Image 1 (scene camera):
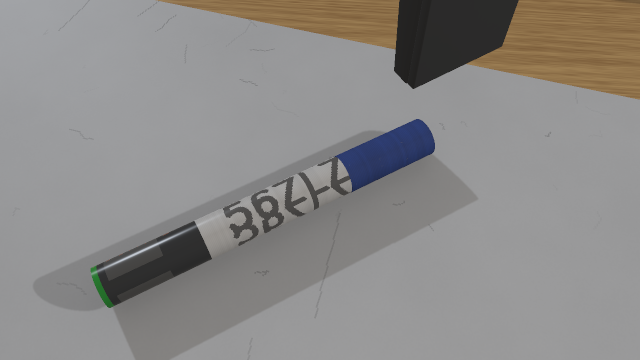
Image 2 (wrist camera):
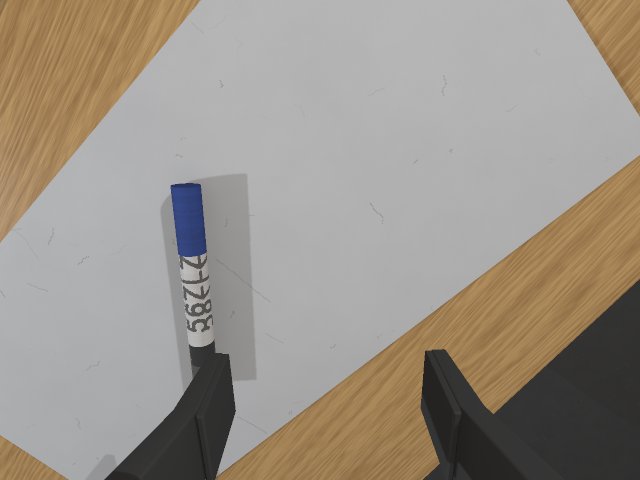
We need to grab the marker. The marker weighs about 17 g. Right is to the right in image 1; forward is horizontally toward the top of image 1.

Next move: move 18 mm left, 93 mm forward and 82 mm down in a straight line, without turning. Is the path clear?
Yes
